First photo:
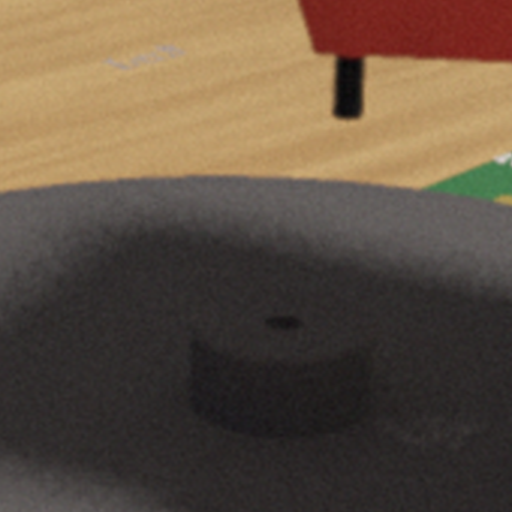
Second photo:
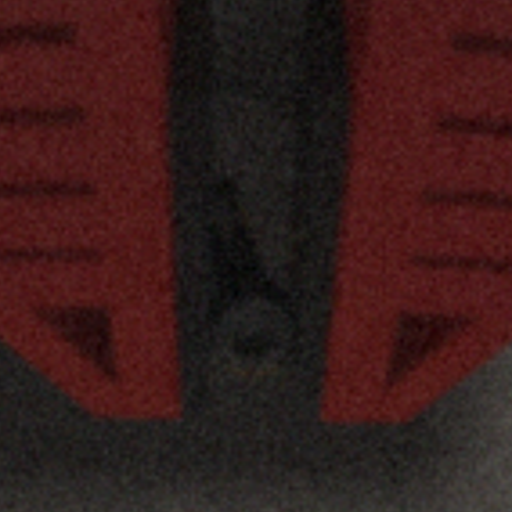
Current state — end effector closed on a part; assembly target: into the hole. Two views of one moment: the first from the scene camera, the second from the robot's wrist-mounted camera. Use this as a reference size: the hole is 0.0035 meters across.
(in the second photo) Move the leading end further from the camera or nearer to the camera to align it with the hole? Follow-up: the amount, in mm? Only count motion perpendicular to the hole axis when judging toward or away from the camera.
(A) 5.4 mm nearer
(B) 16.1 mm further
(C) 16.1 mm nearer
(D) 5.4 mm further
D
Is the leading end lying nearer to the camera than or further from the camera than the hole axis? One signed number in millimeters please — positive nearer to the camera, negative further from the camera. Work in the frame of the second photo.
5.4
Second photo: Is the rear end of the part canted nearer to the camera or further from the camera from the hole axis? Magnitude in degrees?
nearer, 1°
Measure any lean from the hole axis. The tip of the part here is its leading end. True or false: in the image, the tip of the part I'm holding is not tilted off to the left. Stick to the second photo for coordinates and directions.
False
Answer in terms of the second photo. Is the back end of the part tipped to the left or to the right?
right
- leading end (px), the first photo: x=347, y=115
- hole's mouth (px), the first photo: x=283, y=323
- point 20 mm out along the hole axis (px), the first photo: x=291, y=119
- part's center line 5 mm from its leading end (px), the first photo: x=349, y=62
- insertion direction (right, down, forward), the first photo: [0.02, 0.89, 0.46]
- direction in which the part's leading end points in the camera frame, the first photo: [0.03, 0.86, 0.50]
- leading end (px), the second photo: x=222, y=215
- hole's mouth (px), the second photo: x=217, y=194
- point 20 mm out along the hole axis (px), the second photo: x=223, y=284
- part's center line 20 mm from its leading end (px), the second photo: x=253, y=334
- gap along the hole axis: 21.3 mm
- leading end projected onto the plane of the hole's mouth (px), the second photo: x=216, y=131
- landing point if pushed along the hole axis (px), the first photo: x=337, y=333
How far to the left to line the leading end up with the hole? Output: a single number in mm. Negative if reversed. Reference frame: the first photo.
5.0
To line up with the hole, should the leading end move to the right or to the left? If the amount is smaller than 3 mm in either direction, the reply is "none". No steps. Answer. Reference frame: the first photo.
left
